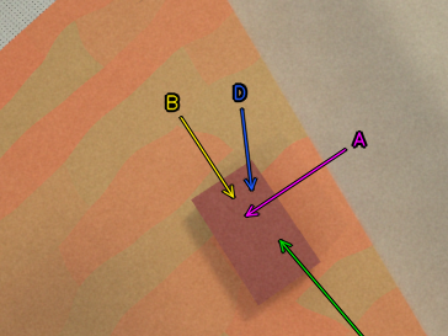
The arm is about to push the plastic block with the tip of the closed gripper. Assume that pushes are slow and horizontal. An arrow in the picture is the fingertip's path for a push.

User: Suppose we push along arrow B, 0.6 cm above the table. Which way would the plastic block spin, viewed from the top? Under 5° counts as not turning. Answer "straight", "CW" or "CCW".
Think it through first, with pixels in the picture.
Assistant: The push goes from [181, 117] to [233, 196].
In the picture, it goes mostly down.
The center of mass is at [256, 231].
The push's line passes through the center of mass.
Pushing down, through the center of mass, slides it with almost no turn.
Answer: straight
